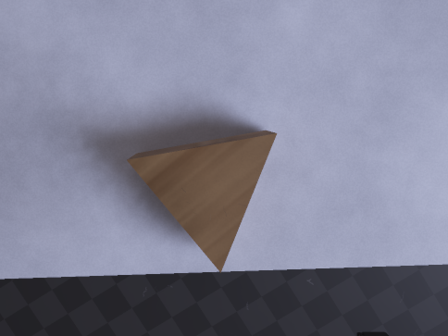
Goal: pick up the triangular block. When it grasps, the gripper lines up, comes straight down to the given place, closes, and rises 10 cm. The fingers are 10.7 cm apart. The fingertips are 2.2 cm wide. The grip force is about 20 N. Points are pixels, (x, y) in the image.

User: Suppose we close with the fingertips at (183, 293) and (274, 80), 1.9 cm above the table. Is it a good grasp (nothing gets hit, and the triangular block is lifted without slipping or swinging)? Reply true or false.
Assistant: true
